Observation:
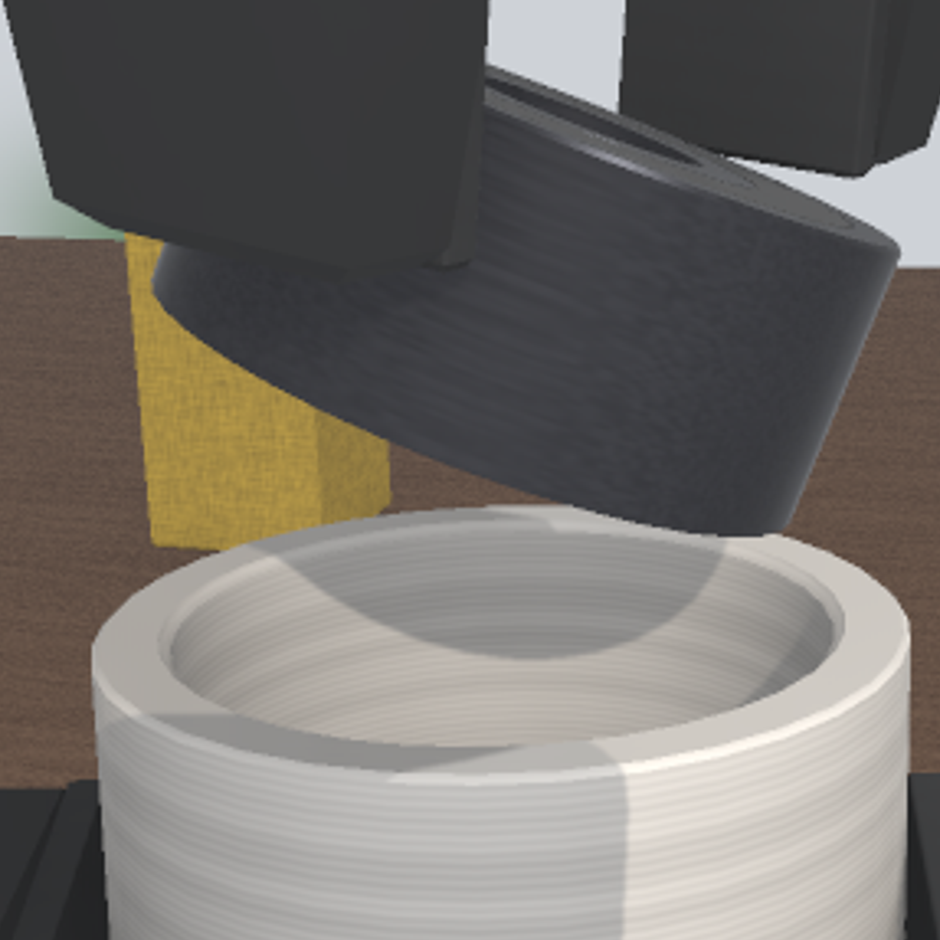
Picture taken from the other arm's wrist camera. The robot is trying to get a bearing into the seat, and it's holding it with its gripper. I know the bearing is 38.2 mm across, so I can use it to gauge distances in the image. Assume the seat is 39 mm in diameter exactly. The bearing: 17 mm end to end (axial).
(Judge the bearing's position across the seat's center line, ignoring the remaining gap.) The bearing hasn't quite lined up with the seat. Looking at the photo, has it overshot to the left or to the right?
It has overshot to the left.

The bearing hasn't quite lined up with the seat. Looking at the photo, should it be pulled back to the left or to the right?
It should be pulled back to the right.

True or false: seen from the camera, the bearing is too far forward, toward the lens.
True

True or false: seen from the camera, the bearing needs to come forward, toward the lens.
False

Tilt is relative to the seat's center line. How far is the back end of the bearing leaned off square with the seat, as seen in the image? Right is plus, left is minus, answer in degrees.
22°

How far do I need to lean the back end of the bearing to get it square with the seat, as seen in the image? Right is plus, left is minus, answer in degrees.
-22°

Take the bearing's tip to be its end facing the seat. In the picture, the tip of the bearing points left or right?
left
